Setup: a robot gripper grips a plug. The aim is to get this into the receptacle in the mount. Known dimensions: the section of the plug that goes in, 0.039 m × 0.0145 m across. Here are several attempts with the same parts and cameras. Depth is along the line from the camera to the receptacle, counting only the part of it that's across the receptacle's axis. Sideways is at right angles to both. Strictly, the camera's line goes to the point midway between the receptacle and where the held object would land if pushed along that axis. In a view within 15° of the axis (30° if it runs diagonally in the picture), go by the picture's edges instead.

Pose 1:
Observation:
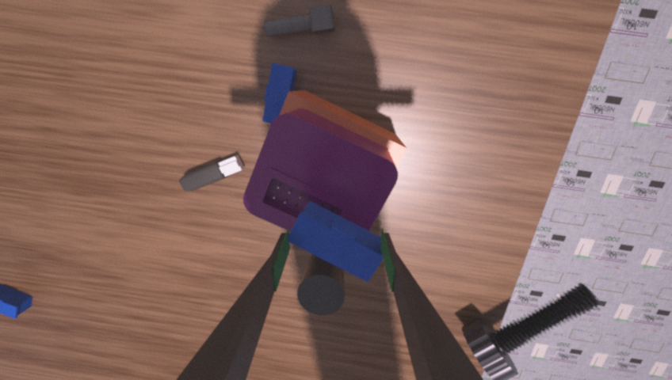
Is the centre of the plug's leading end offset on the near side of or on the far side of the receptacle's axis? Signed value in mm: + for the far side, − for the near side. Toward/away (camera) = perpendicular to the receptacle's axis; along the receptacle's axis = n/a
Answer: 3.2
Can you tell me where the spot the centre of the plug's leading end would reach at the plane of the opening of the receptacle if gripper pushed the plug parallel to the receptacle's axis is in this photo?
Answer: (340, 222)
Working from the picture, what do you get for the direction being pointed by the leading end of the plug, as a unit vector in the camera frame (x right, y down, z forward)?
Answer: [0.12, -0.33, 0.93]
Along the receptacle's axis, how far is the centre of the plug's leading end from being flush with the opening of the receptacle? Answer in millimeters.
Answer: 9.5 mm

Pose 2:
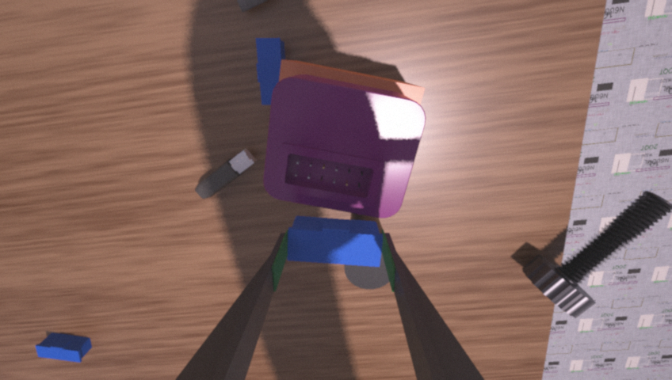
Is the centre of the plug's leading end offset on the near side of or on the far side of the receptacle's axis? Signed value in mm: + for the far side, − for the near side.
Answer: 27.2
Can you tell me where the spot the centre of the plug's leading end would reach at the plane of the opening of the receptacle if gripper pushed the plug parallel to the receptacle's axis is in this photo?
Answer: (335, 229)
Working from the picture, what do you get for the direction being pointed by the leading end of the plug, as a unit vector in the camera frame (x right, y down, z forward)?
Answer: [0.00, -0.29, 0.96]
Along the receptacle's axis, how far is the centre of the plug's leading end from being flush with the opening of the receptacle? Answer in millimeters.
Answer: 2.5 mm

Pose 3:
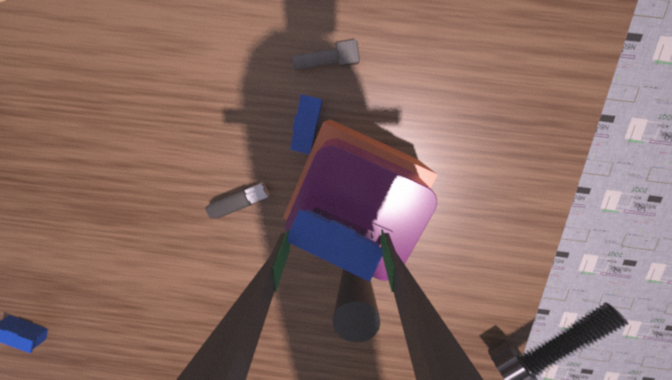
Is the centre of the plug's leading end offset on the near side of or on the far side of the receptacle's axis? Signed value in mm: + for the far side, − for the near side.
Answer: -1.3
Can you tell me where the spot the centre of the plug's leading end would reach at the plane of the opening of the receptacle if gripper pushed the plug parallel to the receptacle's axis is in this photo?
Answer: (337, 230)
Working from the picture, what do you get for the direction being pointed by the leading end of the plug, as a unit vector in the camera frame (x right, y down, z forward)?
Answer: [0.03, 0.00, 1.00]
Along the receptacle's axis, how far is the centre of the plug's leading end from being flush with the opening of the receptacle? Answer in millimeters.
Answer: 11.1 mm

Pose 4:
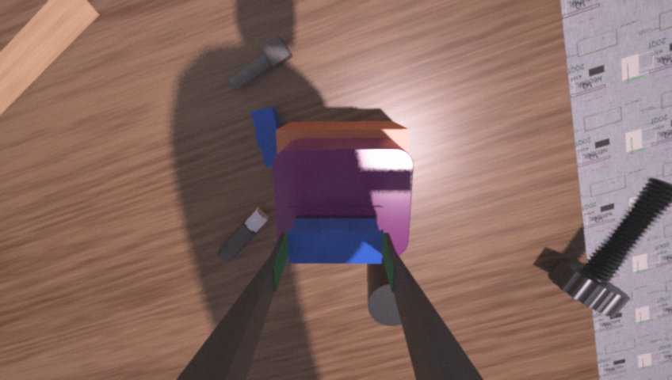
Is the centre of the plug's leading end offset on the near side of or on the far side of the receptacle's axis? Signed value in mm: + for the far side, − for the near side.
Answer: 0.0
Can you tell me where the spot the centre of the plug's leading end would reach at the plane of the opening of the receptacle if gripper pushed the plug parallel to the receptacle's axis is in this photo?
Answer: (335, 228)
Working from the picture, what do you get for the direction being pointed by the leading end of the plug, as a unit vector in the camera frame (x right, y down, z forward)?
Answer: [0.01, -0.29, 0.96]
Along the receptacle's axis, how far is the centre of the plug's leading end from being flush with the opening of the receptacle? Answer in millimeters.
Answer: 3.9 mm

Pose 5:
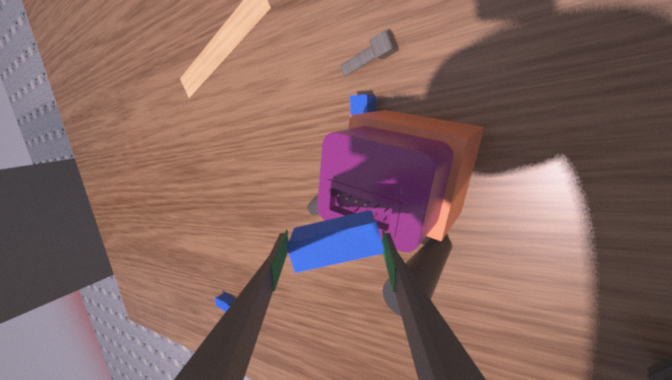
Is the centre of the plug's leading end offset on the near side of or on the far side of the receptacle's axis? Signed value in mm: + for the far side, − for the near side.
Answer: -3.1
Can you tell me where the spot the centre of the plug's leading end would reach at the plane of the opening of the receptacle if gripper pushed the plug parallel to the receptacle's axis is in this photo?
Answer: (365, 211)
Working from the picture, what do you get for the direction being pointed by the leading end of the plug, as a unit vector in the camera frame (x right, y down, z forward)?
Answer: [0.01, -0.29, 0.96]
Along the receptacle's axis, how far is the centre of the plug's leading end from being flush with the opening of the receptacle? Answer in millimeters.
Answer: 31.3 mm

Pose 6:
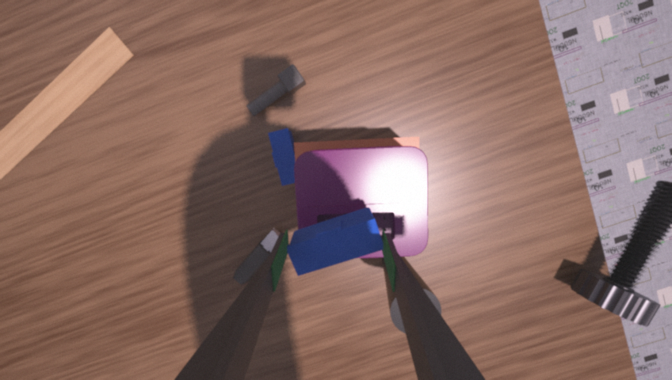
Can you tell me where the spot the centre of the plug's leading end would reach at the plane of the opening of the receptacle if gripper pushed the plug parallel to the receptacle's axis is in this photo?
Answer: (336, 227)
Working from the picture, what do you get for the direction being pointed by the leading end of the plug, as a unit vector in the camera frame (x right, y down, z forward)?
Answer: [0.01, -0.29, 0.96]
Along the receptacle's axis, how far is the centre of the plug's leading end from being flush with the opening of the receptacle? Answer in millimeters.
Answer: 8.0 mm

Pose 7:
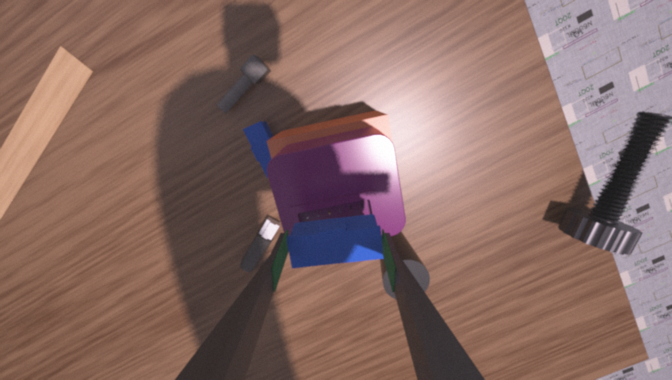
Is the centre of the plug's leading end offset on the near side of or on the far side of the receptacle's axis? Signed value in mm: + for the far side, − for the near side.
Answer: 0.0
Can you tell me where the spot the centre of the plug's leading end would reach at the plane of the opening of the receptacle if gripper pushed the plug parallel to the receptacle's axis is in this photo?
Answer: (335, 218)
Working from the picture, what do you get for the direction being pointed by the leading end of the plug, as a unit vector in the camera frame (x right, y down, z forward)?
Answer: [0.01, -0.29, 0.96]
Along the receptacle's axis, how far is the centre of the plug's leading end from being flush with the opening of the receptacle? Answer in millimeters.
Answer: 17.1 mm

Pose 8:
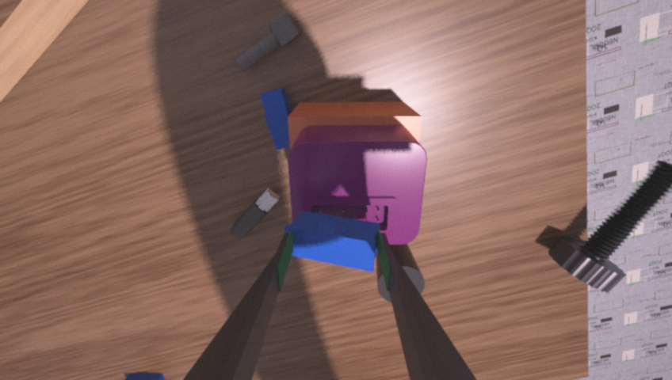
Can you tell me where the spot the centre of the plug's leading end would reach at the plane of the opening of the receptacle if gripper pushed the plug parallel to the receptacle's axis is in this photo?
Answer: (339, 218)
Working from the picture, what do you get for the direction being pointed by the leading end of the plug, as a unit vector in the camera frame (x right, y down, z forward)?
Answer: [0.30, -0.40, 0.87]
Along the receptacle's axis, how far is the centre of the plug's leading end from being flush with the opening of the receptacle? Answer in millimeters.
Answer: 11.2 mm
